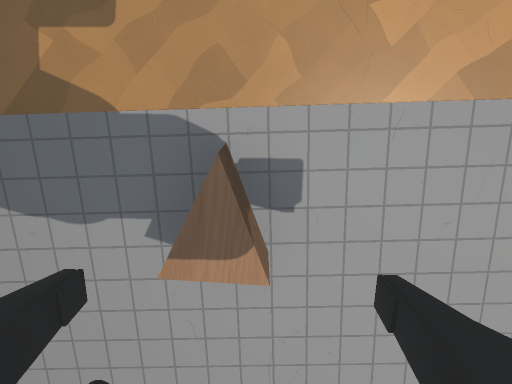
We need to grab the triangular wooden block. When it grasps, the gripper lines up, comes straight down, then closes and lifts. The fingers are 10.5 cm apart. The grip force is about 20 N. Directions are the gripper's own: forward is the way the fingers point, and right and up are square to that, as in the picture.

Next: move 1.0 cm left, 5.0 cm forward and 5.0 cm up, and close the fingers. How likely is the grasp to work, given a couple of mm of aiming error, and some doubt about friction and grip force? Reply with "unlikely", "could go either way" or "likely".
could go either way

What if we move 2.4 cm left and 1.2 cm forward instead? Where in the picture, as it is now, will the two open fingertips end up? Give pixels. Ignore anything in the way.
(42, 267) and (305, 272)

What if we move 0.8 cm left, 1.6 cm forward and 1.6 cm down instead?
(90, 299) and (339, 303)

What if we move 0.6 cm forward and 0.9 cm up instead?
(90, 255) and (372, 260)

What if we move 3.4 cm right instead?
(179, 286) and (469, 291)

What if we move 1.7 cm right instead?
(133, 285) and (423, 291)

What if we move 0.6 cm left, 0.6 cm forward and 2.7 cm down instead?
(85, 338) and (347, 343)

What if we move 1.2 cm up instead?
(82, 255) and (378, 260)
